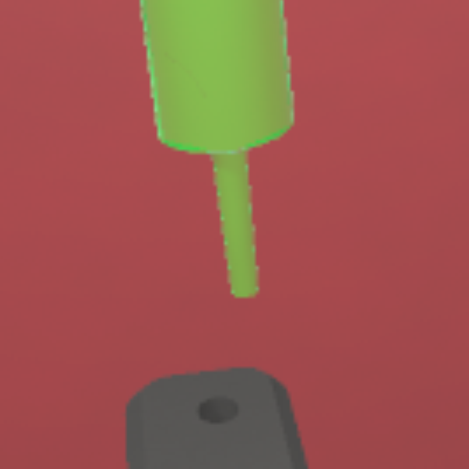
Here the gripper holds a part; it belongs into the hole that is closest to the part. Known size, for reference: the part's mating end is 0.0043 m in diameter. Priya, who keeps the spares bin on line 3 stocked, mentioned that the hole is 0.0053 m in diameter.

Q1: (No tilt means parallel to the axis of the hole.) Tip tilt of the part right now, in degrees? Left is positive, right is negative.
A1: -4°

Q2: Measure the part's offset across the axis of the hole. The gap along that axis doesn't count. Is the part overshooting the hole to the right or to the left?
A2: right

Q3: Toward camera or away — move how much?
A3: 5.2 mm toward the camera.

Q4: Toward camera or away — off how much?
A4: 5.2 mm away from the camera.
